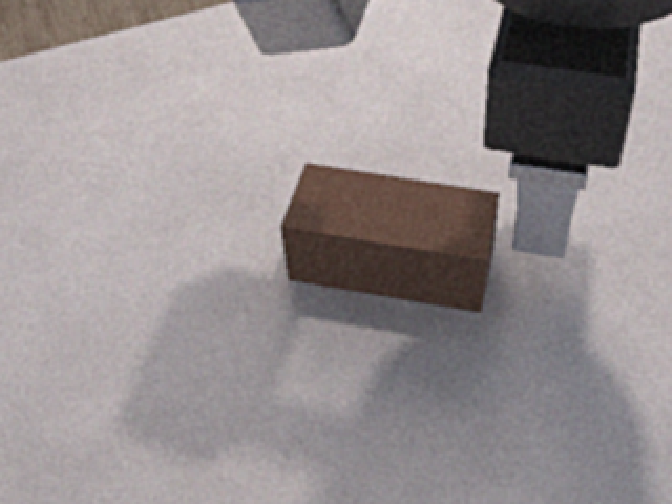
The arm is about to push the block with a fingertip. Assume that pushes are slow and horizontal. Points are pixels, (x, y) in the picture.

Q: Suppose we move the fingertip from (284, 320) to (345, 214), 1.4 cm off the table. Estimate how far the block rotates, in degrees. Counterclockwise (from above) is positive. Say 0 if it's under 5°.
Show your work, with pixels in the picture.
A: In the picture, it goes mostly up.
The center of mass is at (392, 237).
The push's line passes left of the center of mass.
Pushing up, left of the center of mass, turns it clockwise.
Answer: -45
